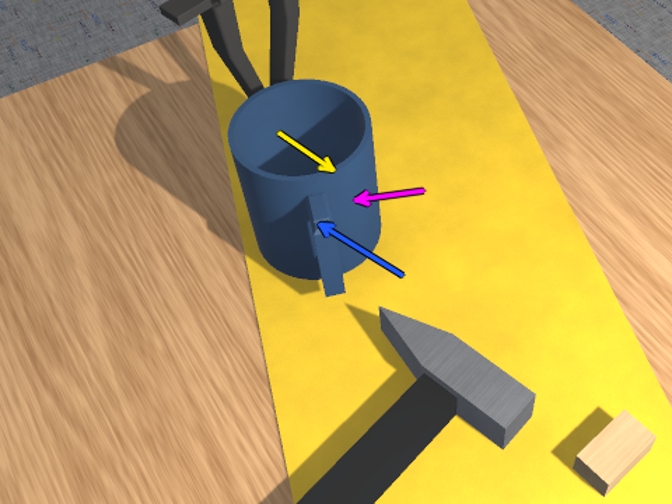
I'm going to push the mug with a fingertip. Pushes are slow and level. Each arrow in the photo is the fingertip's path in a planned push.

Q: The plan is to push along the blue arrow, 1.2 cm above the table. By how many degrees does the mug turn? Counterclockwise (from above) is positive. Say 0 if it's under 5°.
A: 0
